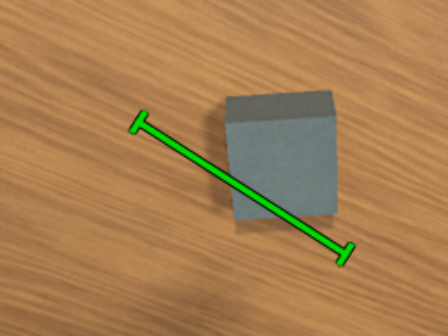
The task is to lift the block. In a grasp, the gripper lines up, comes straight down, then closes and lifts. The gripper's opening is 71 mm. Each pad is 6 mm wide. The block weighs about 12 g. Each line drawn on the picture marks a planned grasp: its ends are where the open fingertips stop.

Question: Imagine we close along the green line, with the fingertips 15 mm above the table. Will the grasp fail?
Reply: Yes.
